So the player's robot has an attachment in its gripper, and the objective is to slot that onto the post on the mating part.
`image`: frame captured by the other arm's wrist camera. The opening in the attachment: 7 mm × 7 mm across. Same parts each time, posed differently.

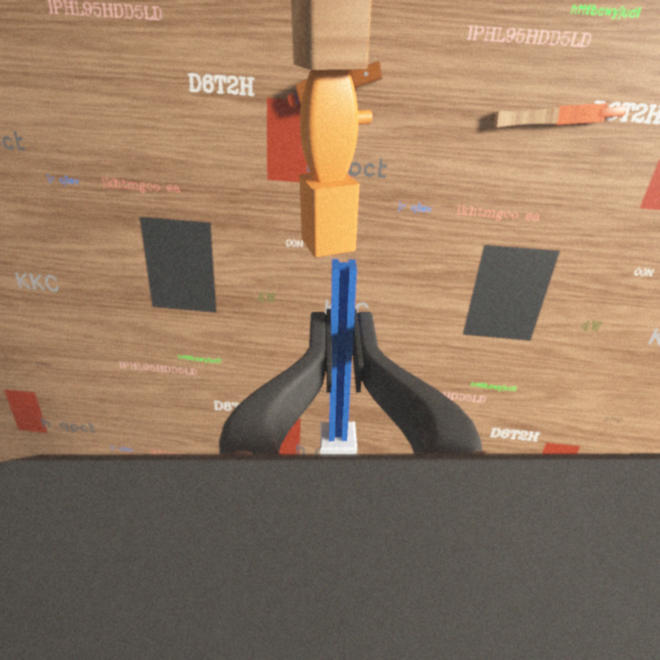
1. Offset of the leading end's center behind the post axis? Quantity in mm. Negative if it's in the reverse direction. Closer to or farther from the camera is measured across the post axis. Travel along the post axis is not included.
-1.8

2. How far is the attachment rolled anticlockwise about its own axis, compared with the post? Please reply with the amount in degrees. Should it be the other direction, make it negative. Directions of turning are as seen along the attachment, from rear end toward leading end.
20

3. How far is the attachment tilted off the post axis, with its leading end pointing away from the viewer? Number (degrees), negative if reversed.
4

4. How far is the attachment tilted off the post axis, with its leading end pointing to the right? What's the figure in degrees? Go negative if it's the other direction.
0

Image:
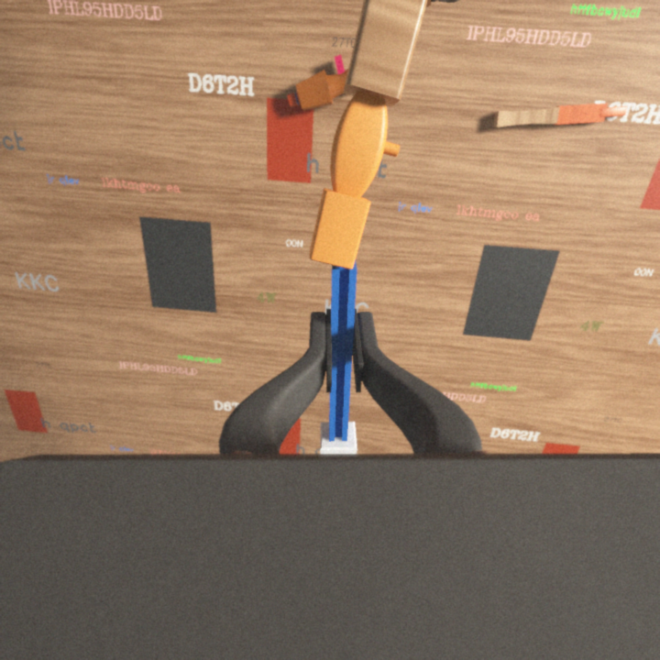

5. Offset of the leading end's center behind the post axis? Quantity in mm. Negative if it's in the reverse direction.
-2.6

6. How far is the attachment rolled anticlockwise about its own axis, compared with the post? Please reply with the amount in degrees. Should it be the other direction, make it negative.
1

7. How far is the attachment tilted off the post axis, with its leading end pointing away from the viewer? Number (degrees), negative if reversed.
-12

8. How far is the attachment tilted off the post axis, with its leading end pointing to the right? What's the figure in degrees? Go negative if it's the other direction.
-13

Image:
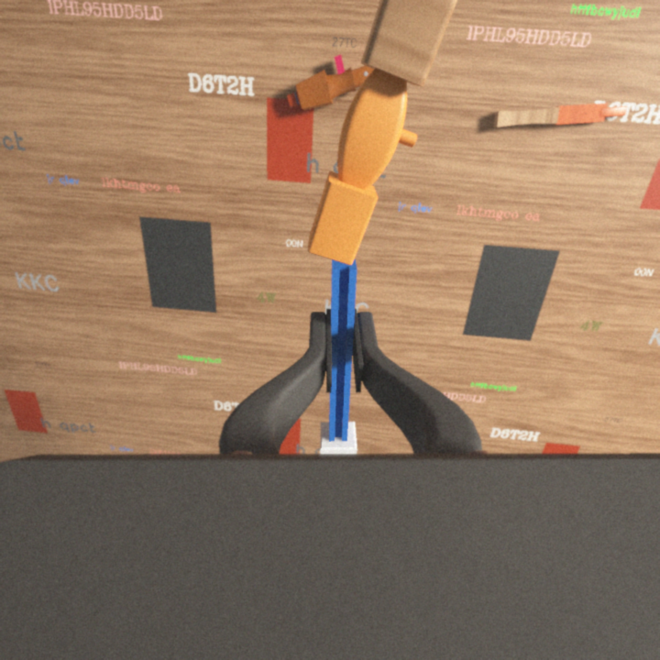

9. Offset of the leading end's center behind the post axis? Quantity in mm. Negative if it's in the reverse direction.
-6.2

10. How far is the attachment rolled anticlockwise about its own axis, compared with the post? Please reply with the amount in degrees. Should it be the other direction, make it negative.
-1

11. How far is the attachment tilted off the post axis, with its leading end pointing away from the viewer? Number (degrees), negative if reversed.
-1

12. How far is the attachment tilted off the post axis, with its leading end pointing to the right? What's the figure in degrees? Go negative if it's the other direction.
-18

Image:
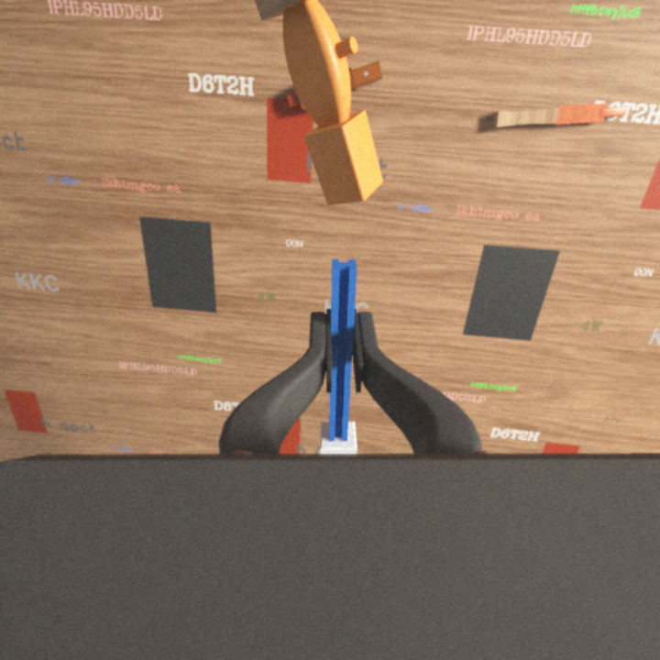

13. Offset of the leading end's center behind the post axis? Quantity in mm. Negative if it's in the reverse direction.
2.6

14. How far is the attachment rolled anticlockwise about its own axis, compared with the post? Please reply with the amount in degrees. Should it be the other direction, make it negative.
-32

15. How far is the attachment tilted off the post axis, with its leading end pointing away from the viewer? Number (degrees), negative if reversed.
4

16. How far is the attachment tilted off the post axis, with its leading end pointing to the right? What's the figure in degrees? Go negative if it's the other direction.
19

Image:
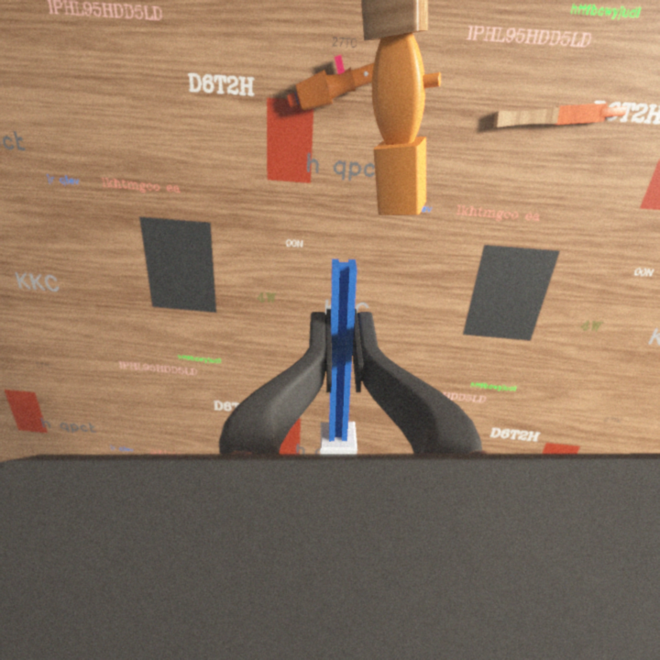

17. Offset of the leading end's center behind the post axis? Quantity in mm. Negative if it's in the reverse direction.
11.6

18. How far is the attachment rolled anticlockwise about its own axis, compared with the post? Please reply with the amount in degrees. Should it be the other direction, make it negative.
-21

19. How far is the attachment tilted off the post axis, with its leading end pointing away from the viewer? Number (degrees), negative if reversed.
2

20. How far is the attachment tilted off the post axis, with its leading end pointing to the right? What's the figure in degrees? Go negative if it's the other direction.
9

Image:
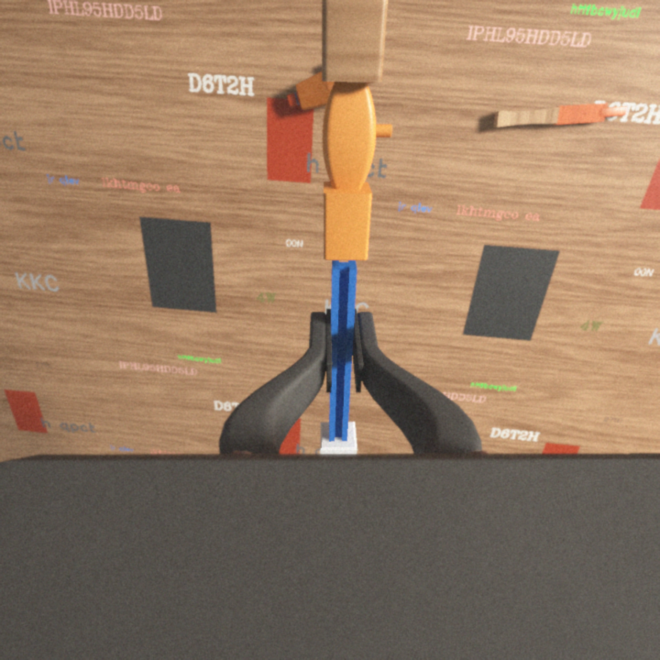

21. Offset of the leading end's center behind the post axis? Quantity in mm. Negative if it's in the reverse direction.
0.0

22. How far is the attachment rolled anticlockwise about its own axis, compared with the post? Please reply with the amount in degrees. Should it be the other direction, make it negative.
0

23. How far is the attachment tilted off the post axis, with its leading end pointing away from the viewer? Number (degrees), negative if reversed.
0

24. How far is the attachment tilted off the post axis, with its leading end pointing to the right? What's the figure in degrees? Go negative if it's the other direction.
0

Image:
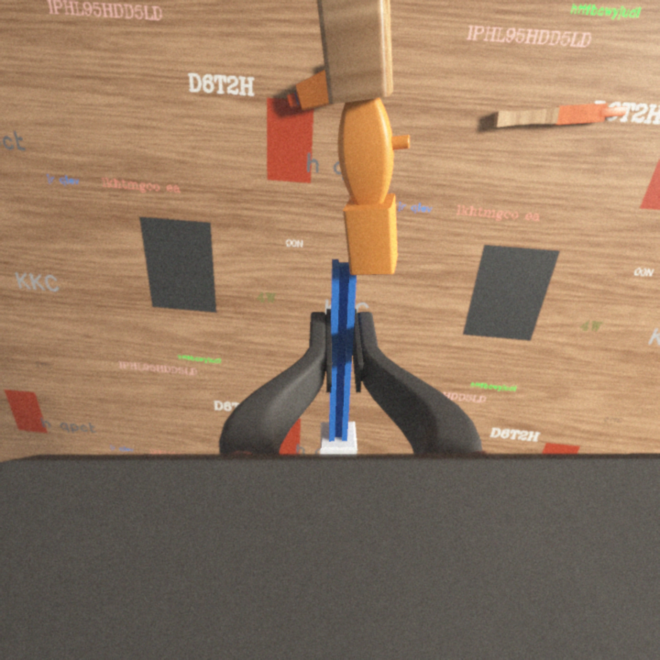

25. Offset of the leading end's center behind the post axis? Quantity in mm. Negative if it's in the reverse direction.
-2.2

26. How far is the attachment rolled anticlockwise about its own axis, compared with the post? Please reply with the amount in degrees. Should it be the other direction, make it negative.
-13

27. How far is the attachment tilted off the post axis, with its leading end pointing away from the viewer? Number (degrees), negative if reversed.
1

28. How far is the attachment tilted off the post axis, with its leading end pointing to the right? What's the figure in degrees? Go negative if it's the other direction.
8

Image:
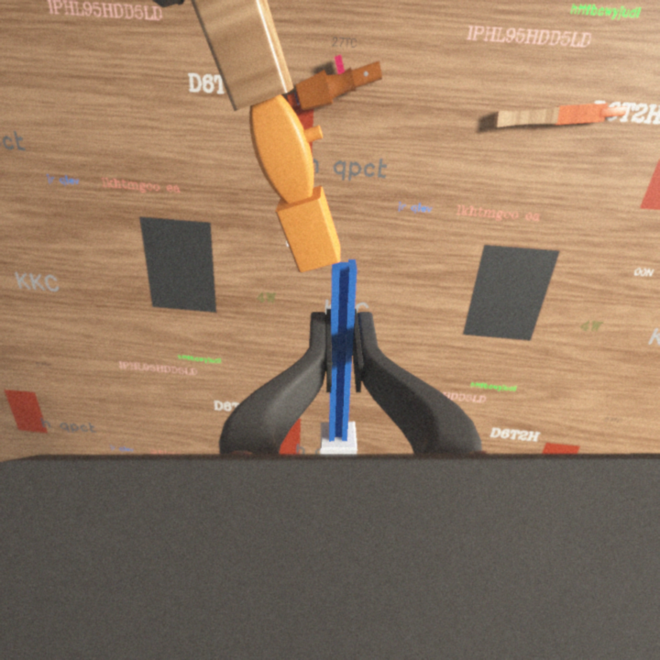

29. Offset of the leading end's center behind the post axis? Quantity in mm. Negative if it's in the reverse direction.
-1.0

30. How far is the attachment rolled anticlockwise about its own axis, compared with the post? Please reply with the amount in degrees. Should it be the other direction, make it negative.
-1

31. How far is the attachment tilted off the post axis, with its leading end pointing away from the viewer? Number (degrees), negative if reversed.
2

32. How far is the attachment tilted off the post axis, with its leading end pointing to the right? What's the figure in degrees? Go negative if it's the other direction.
18
